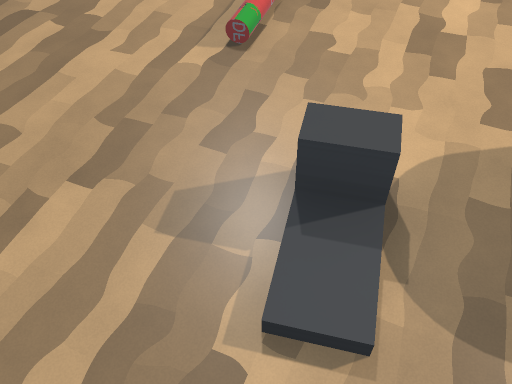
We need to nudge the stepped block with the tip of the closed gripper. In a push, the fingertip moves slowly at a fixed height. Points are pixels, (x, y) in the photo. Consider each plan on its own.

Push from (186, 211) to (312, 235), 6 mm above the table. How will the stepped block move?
It slides, and turns counterclockwise by about 20° (seen from above).

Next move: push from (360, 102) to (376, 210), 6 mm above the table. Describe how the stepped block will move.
It slides, and turns clockwise by about 25° (seen from above).

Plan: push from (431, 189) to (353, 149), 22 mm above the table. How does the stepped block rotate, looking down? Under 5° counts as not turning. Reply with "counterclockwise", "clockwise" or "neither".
counterclockwise

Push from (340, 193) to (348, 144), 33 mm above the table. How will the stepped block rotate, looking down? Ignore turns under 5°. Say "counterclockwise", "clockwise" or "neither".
neither

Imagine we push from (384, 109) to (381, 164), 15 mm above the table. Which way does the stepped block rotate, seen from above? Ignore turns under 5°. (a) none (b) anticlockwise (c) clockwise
c

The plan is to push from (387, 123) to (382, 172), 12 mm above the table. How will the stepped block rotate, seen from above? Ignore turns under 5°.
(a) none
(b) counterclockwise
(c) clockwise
c

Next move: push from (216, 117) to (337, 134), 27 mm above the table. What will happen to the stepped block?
It slides, and turns clockwise by about 20° (seen from above).

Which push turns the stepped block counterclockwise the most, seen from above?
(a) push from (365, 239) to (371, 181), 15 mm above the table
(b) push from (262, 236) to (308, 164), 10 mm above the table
(a)

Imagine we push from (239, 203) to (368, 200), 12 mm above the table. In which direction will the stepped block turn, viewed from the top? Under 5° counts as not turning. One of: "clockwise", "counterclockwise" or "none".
none
